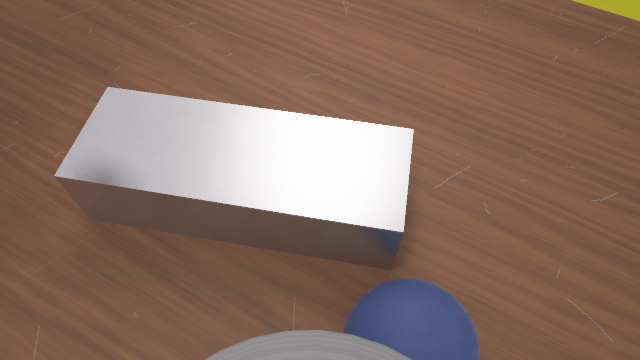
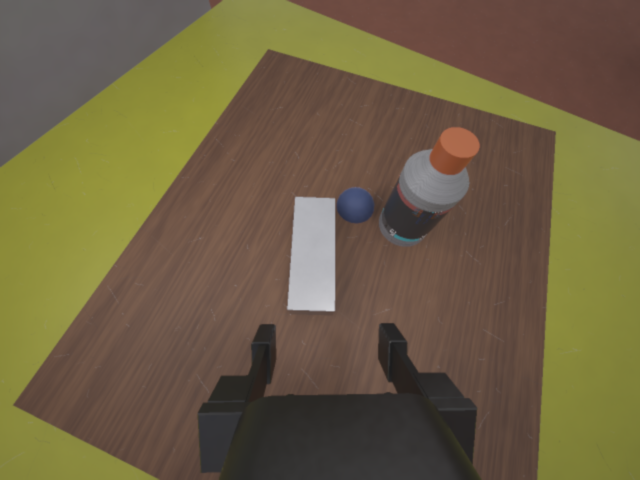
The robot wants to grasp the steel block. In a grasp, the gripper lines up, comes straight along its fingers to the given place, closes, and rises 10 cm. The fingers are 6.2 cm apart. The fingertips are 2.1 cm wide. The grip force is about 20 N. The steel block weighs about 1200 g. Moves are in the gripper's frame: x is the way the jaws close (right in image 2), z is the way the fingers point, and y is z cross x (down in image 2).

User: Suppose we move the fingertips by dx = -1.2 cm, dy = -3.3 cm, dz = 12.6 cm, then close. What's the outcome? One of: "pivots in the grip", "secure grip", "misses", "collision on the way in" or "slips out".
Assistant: secure grip

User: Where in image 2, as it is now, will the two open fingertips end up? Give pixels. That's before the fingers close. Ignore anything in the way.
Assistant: (279, 253) and (339, 253)

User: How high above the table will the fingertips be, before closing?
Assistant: 1.5 cm

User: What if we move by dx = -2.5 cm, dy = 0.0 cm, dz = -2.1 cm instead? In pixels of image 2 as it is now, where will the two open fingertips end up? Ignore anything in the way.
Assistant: (223, 363) and (341, 361)

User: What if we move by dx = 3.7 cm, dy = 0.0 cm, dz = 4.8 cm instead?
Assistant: (331, 311) and (410, 311)

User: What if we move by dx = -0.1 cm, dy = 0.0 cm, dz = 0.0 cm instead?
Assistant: (274, 342) and (376, 341)

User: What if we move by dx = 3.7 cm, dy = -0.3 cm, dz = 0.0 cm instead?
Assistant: (336, 337) and (437, 336)
